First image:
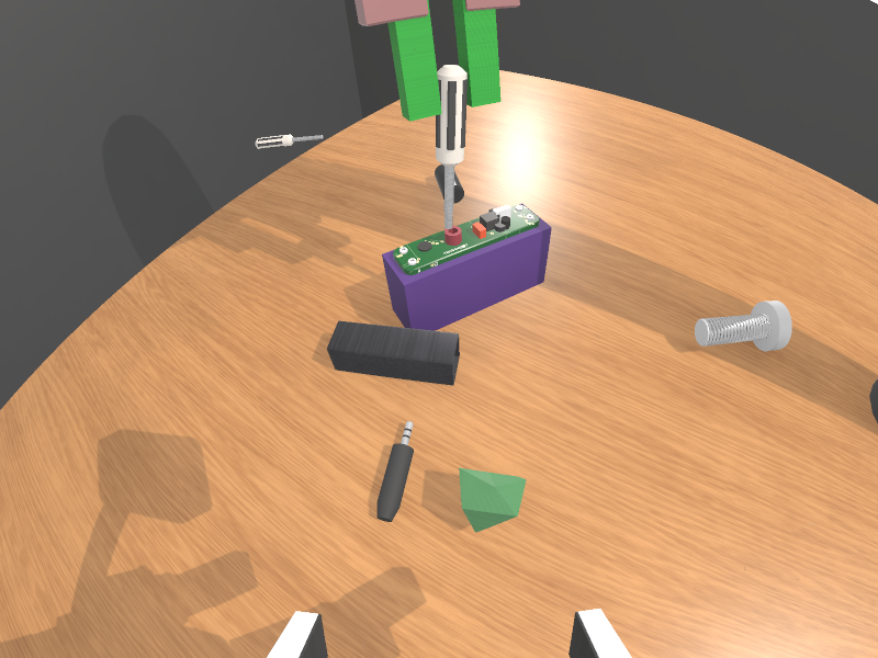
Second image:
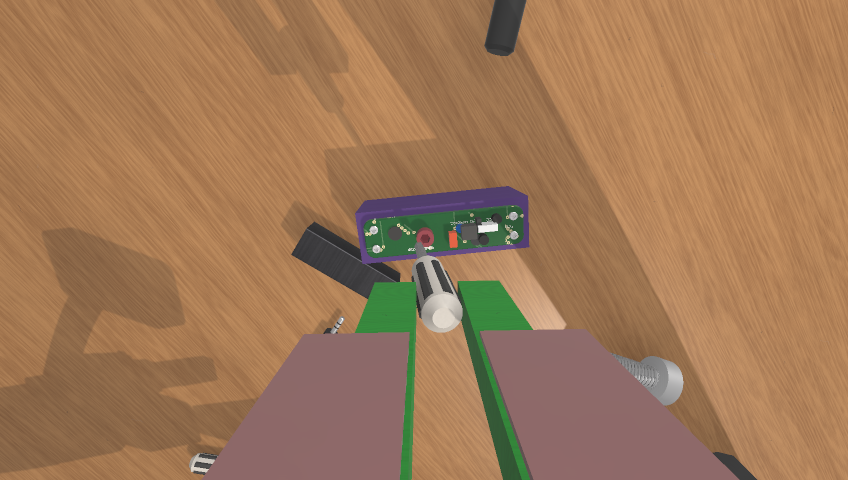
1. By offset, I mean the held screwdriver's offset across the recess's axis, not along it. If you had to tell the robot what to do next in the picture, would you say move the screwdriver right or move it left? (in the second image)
I'd say move it right.

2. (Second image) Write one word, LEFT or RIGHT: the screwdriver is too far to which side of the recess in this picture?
LEFT

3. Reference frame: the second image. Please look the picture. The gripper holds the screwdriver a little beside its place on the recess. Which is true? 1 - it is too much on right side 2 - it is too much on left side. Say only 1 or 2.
2

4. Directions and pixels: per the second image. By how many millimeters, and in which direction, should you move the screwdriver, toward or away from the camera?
2.1 mm toward the camera

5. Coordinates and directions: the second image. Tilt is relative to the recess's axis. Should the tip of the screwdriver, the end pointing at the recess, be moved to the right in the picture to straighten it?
Yes

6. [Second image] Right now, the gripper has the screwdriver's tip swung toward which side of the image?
Left
